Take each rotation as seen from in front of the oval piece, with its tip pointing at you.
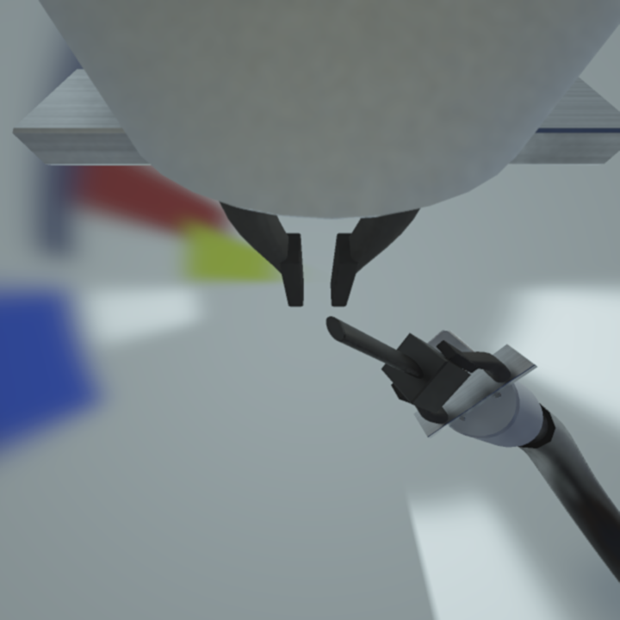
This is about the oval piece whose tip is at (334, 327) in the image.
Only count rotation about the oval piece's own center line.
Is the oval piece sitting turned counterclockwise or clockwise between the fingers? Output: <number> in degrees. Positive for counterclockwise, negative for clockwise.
11
